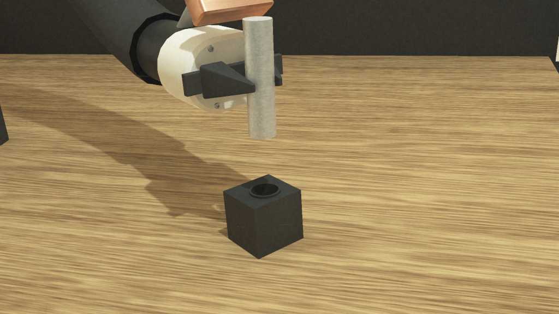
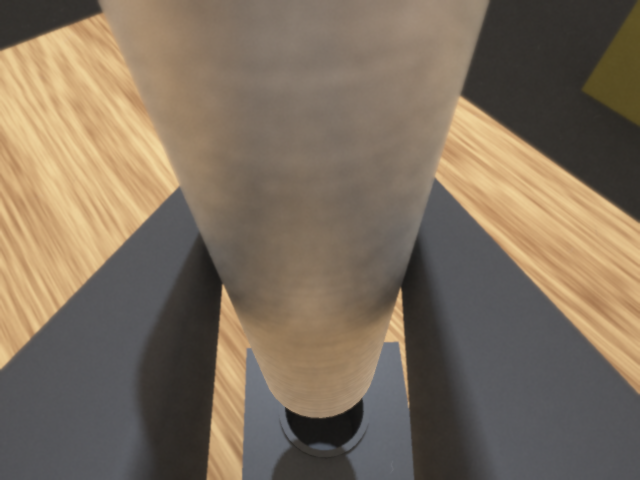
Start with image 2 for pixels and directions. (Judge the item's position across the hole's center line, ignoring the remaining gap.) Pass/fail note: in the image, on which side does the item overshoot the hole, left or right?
Left
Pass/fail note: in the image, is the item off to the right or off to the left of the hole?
Off to the left
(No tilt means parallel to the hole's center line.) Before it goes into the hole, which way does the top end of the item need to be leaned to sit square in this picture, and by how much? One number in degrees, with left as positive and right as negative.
-2°
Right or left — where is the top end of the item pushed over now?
It is pushed over to the left.
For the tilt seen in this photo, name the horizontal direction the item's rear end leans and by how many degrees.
Left, 2°
